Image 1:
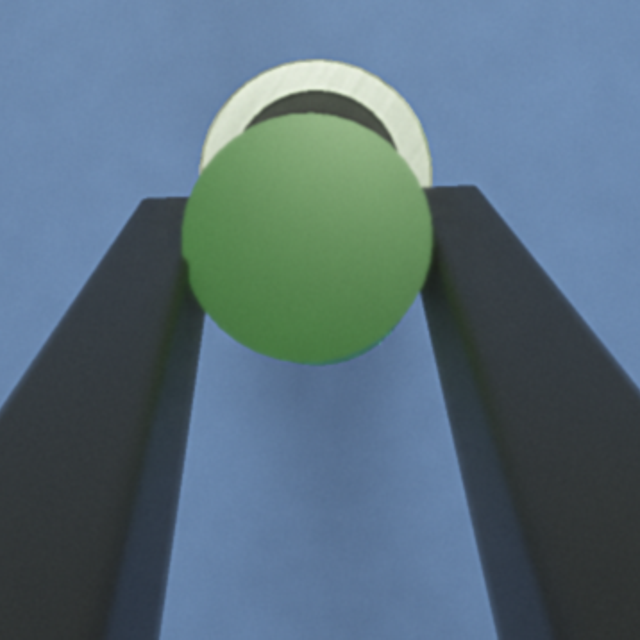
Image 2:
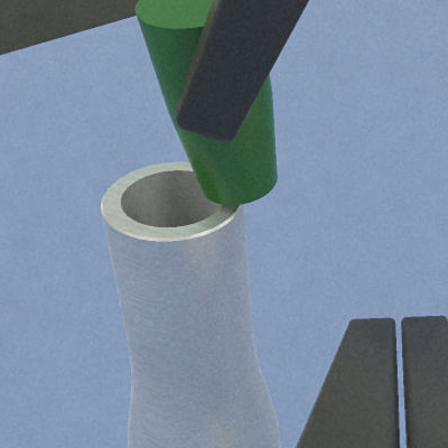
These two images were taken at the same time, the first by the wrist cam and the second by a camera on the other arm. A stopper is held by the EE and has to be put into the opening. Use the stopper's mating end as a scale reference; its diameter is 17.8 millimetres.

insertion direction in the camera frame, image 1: [0.01, 0.12, 0.99]
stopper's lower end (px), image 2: [239, 181]
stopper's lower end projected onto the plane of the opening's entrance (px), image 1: [325, 285]
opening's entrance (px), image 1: [315, 173]
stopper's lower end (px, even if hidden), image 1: [325, 286]
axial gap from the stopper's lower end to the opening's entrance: 2.5 mm
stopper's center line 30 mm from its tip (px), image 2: [203, 30]
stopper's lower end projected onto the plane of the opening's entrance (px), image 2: [240, 193]
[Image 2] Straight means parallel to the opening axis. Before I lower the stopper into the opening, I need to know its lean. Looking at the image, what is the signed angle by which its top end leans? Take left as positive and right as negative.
8°
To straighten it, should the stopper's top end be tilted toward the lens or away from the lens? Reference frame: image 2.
Away from the lens, 2 degrees.
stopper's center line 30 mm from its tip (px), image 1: [309, 244]
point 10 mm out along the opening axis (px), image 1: [316, 165]
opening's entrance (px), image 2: [173, 197]
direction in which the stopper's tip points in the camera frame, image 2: [0.06, 0.73, 0.68]
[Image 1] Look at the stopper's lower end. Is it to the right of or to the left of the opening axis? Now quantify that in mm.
right, 1.0 mm
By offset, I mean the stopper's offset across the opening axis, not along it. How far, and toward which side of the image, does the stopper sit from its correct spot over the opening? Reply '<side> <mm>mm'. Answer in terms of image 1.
right 1.0mm
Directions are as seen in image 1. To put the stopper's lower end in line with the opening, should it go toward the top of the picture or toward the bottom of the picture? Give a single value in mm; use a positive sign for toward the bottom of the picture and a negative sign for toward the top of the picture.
-12.0
